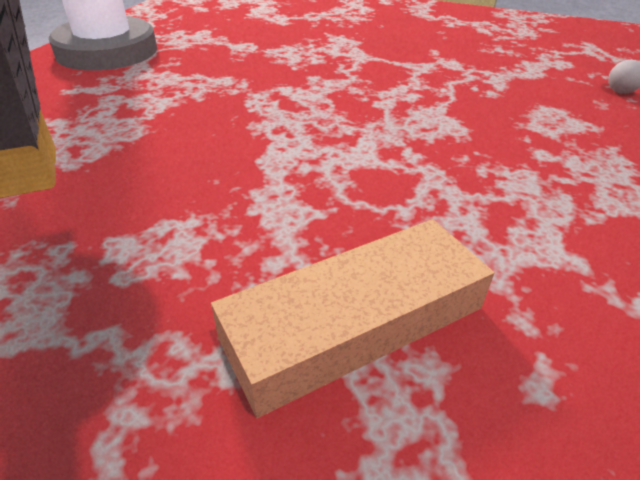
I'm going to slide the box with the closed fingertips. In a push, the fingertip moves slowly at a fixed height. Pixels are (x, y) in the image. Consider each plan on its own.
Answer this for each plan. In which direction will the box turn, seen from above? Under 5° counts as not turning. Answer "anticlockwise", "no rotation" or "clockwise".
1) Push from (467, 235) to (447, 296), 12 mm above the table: clockwise
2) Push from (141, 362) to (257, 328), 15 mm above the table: no rotation
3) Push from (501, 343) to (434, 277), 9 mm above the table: anticlockwise
